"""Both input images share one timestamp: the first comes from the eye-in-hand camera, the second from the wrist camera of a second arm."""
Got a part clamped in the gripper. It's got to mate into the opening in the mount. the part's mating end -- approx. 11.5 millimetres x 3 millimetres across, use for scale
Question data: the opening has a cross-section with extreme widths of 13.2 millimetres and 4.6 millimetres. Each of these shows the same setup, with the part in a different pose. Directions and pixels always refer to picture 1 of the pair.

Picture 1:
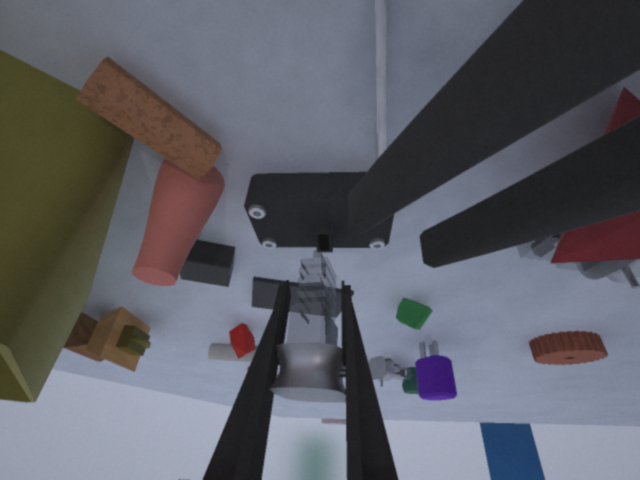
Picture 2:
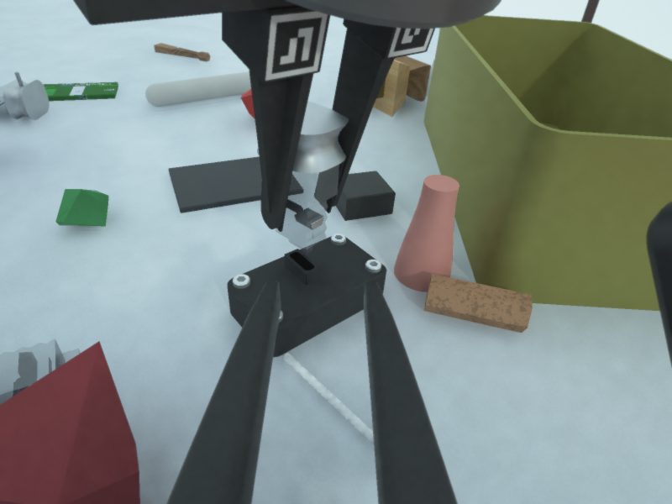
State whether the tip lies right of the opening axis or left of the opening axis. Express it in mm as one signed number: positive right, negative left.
-1.1

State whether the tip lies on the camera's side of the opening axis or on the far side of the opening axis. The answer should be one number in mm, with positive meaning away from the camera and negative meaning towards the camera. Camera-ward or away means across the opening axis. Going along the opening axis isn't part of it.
+3.2

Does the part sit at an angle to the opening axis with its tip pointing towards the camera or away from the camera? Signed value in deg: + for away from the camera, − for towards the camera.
0

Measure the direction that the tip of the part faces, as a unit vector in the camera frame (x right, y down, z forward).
[0.06, -0.83, 0.56]

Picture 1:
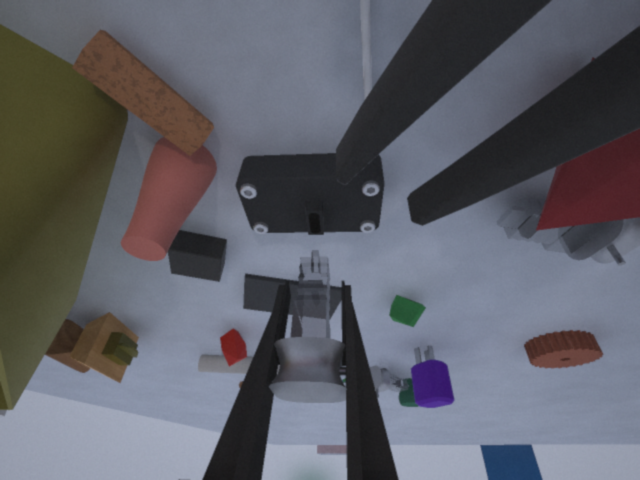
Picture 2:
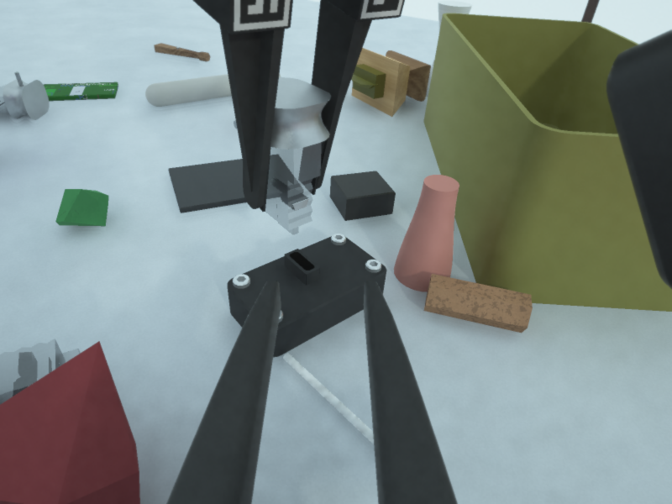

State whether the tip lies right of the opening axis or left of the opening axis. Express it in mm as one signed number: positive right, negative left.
+1.6

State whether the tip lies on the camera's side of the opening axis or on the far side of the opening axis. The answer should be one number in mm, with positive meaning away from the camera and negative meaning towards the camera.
+8.6

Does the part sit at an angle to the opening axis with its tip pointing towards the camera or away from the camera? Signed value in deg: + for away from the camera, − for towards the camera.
0

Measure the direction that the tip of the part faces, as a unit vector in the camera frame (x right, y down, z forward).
[0.03, -0.79, 0.61]
